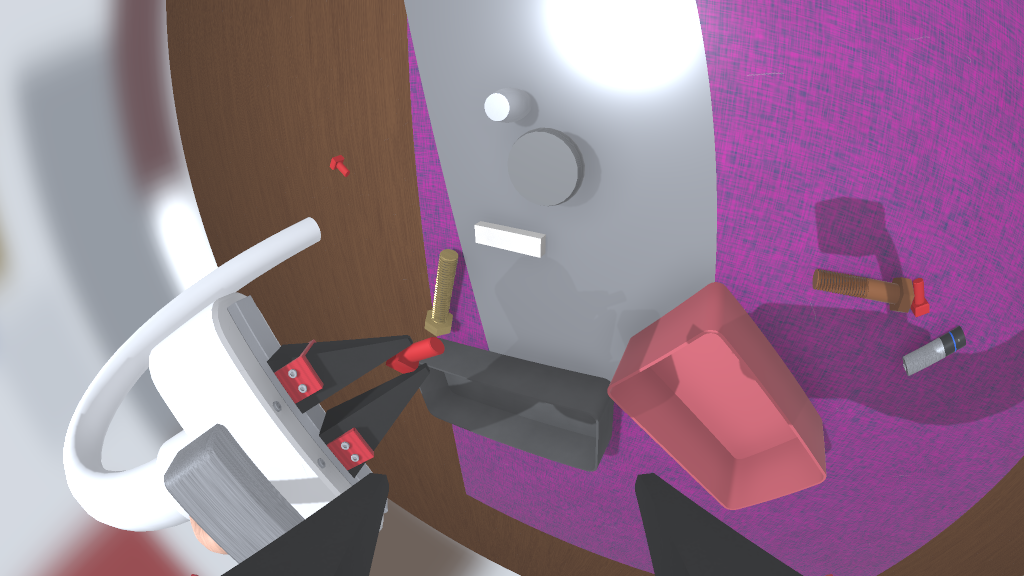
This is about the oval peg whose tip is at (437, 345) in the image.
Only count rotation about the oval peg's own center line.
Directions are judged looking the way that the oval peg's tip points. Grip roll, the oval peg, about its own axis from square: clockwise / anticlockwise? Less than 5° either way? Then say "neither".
Clockwise
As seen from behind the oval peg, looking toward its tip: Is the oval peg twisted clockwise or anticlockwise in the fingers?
Clockwise
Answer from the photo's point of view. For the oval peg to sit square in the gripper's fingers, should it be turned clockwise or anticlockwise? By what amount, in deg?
Clockwise, 32°
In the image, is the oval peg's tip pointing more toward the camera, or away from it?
Toward
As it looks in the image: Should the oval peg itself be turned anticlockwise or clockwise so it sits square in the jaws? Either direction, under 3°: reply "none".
Clockwise
